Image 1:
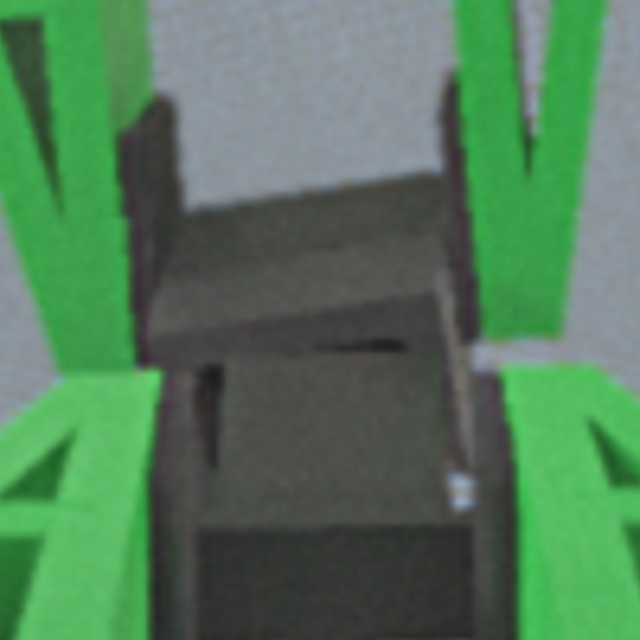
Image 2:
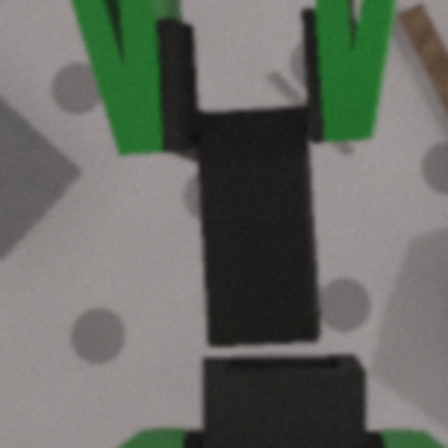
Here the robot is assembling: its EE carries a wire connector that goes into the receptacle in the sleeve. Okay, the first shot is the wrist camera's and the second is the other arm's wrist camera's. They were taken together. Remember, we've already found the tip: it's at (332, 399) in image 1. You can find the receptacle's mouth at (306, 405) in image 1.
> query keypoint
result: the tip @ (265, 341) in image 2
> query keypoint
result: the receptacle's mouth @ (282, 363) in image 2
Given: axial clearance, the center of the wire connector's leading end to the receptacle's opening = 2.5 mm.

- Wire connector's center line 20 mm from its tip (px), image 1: (334, 545)
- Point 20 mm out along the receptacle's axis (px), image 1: (279, 554)
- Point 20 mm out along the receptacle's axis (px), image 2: (282, 176)
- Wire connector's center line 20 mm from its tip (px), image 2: (254, 154)
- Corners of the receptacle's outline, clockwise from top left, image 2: (222, 359), (337, 357), (343, 368), (224, 370)
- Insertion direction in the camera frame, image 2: [0.00, 0.99, -0.12]
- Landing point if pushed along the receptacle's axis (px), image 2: (265, 365)
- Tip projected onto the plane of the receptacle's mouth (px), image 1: (334, 383)
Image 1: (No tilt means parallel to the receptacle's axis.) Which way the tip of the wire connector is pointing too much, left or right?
It points too much to the left.
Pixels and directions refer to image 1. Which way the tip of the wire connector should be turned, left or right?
It should be turned to the right.
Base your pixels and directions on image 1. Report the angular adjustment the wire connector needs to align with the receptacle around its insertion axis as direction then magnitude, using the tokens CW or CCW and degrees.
CCW 9
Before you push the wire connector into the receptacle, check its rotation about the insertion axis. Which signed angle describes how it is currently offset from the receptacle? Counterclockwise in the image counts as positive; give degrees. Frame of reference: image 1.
-9°
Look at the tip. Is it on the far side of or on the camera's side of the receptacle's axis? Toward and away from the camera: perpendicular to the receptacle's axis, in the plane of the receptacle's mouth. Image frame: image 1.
Camera's side
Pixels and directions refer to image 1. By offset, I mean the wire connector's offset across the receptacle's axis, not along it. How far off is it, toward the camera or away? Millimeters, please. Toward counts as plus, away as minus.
+1.6 mm
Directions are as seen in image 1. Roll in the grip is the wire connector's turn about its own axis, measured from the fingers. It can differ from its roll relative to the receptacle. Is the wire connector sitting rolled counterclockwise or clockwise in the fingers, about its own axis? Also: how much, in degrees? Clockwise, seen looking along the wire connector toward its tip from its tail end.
0°
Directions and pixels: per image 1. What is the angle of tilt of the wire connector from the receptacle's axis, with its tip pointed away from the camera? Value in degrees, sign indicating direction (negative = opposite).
1
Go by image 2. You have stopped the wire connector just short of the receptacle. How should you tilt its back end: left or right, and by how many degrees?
Right, 4°
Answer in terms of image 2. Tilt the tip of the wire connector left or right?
Left
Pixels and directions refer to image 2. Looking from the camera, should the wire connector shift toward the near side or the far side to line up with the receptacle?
Far side
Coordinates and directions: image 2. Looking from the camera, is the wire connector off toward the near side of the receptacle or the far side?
Near side
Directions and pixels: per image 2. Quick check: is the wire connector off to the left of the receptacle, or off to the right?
It's off to the left.
